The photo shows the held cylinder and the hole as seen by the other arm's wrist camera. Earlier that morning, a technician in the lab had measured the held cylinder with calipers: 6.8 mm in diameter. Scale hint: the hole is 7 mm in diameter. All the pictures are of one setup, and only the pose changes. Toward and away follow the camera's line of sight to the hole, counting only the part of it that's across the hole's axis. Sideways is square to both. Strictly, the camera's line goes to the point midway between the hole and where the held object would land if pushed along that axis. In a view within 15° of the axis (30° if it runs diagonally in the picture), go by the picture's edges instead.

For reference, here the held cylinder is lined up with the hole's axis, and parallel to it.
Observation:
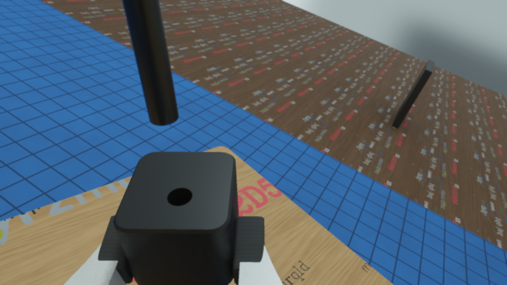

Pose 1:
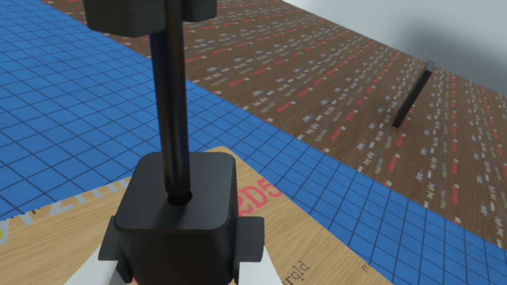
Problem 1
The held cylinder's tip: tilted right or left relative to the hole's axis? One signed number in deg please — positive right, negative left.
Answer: -5

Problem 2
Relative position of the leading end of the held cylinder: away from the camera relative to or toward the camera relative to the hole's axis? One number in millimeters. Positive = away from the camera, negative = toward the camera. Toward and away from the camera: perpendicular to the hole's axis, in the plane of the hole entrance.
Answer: 0

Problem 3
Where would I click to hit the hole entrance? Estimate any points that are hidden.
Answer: [179, 196]

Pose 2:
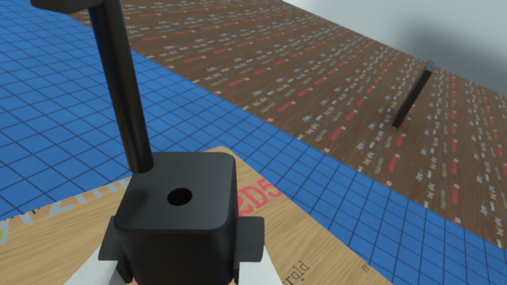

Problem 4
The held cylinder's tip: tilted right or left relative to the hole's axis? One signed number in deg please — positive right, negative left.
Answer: -1

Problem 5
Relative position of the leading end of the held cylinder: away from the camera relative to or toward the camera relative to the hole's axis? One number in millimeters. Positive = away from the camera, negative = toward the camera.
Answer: 9

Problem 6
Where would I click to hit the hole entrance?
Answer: [179, 196]

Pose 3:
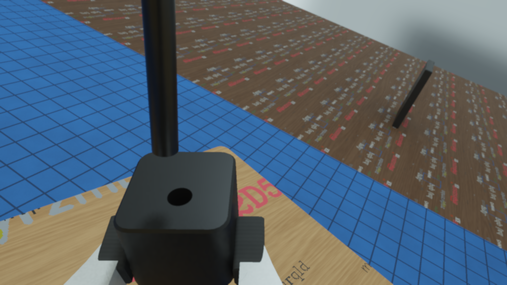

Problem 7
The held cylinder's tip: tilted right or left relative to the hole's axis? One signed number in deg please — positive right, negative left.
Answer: -7

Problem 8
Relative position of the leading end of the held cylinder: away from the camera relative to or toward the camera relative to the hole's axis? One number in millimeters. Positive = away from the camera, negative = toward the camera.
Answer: 3

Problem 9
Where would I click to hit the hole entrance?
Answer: [179, 196]

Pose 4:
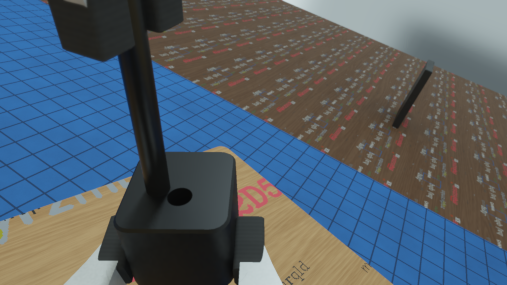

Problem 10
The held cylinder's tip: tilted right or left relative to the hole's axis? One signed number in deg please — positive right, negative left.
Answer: -3

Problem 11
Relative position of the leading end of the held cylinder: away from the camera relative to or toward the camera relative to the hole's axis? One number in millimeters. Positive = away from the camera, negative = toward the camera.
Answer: 5

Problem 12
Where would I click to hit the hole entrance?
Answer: [179, 196]
